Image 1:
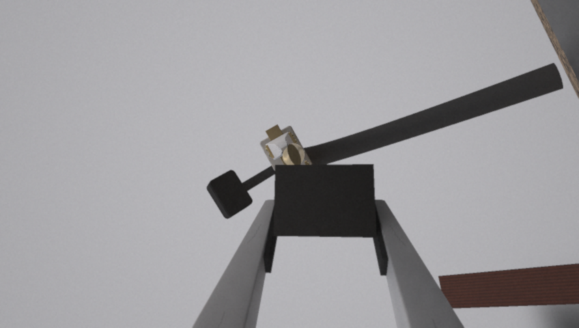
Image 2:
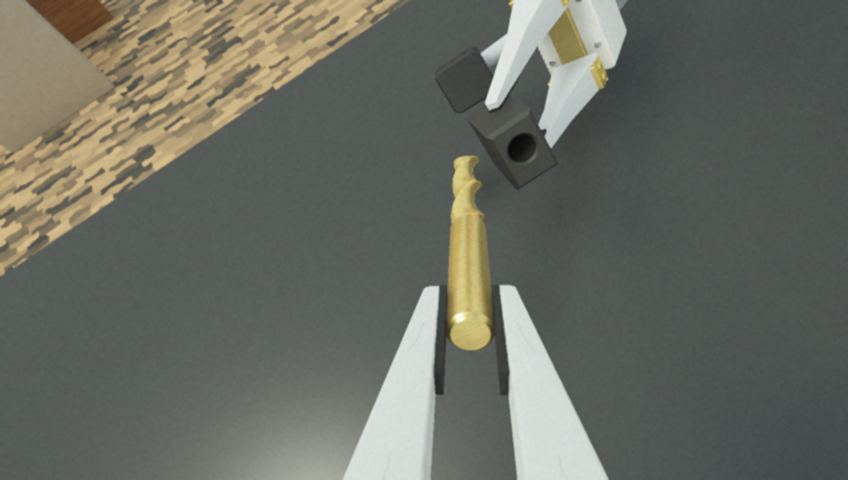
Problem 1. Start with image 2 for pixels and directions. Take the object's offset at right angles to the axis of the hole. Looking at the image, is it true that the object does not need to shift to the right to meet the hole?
No
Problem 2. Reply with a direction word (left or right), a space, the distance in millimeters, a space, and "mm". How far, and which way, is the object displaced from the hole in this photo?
left 30 mm
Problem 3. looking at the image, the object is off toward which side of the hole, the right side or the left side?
the left side
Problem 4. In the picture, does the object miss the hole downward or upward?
It misses downward in the picture.
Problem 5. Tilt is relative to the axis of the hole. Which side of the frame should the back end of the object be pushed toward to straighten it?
Right
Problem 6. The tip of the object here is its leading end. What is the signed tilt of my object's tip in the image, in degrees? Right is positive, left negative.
13°
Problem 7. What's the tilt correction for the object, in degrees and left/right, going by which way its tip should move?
13° left
